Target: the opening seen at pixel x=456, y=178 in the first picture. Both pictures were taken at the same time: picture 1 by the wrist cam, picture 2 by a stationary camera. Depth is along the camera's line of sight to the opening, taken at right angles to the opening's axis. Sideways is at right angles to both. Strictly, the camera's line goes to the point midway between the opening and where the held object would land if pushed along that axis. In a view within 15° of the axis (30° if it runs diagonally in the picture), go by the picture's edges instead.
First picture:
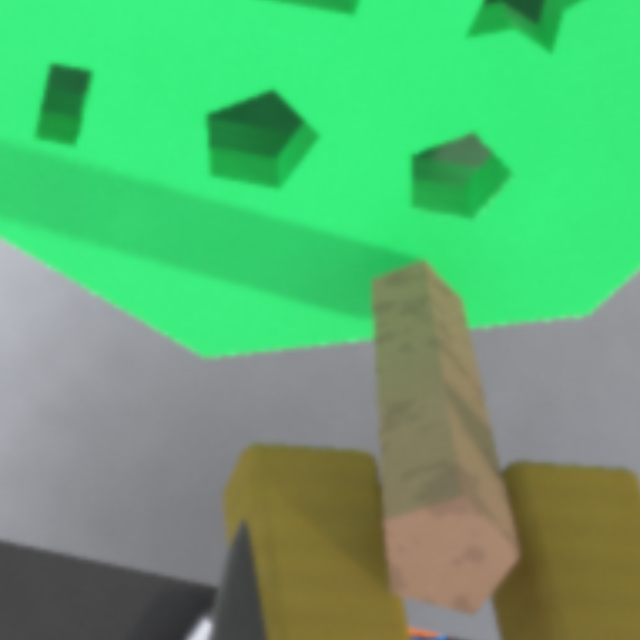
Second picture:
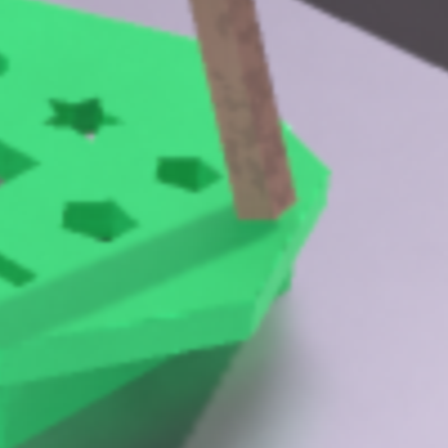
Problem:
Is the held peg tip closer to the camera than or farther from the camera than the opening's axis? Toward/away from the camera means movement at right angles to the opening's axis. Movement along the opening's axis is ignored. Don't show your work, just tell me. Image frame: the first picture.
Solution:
farther

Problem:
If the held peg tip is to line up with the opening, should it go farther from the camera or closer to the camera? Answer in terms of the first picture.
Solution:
closer

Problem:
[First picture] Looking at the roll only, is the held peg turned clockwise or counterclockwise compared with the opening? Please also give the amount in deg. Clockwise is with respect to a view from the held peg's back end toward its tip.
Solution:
counterclockwise, 3°

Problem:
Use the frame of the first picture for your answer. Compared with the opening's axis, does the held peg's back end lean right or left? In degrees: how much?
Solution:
left, 1°

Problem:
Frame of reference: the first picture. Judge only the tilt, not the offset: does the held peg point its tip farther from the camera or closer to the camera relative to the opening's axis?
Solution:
farther

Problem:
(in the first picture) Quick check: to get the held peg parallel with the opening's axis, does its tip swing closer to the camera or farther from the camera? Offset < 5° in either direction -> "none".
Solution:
closer
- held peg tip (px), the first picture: [412, 302]
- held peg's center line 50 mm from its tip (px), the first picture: [439, 504]
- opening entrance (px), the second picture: [186, 172]
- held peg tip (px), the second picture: [264, 206]
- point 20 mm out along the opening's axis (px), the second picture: [200, 57]
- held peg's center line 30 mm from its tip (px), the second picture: [225, 28]
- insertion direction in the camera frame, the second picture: [-0.04, 0.89, 0.46]
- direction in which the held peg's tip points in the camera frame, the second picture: [0.25, 0.89, 0.39]
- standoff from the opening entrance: 1 mm
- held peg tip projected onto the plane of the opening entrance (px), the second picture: [263, 214]
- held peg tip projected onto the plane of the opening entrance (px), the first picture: [411, 294]

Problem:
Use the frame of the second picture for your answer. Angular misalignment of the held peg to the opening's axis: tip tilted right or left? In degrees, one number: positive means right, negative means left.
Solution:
17
